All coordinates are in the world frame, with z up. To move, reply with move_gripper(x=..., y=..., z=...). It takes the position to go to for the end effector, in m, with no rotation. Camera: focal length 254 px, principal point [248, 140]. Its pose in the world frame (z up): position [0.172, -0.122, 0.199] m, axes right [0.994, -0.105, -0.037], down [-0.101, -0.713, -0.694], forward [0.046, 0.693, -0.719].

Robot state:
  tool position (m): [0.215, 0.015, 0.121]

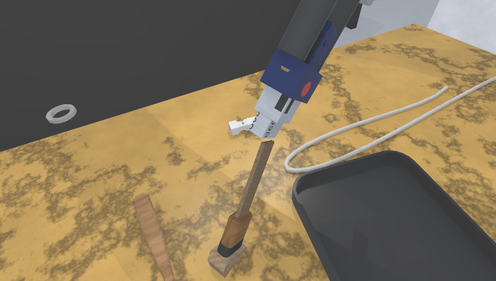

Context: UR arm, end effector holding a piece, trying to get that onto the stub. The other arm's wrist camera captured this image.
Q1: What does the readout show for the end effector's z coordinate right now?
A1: 0.121 m
